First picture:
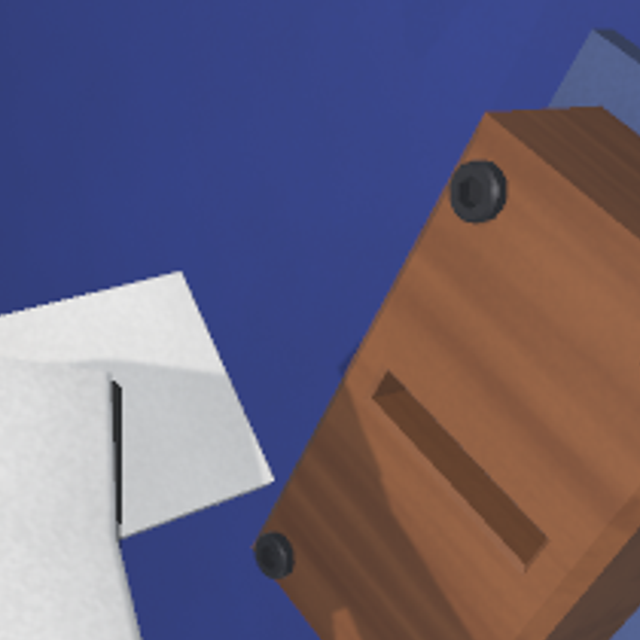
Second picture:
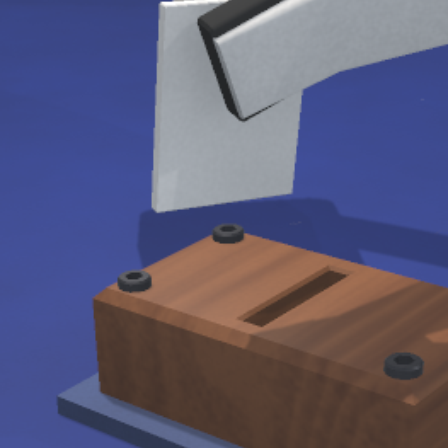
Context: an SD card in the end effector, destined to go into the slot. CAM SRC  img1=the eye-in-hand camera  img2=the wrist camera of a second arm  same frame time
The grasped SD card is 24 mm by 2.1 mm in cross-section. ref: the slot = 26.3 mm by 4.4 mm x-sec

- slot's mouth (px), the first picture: (449, 465)
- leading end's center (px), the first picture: (223, 377)
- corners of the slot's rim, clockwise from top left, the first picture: (383, 370), (543, 539), (521, 567), (367, 399)
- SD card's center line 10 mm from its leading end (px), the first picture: (144, 402)
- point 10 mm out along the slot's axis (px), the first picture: (385, 483)
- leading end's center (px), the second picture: (222, 201)
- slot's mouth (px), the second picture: (296, 294)
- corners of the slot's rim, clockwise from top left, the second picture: (240, 318), (329, 266), (349, 272), (261, 324)
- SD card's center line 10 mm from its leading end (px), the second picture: (227, 141)
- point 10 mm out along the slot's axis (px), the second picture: (297, 241)
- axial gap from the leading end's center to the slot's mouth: 22 mm
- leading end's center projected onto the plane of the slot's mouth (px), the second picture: (226, 323)
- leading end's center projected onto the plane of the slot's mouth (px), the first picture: (370, 348)
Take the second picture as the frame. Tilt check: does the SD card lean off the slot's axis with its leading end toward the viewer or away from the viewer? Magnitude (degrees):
away, 3°
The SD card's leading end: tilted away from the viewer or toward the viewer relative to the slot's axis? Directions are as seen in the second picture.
away
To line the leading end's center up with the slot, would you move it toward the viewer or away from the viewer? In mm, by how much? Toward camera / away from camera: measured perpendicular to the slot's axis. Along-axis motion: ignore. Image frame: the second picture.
away, 11 mm
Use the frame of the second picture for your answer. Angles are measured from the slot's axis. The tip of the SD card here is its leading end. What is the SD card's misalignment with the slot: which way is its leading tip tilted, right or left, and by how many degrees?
Left, 5 degrees
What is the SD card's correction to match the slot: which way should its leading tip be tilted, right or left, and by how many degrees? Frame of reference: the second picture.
Right, 5 degrees
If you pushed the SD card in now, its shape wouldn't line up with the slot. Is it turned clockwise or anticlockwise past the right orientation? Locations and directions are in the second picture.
It's turned clockwise past it.
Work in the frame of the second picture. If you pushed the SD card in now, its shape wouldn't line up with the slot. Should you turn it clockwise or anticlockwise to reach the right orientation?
Turn it anticlockwise.
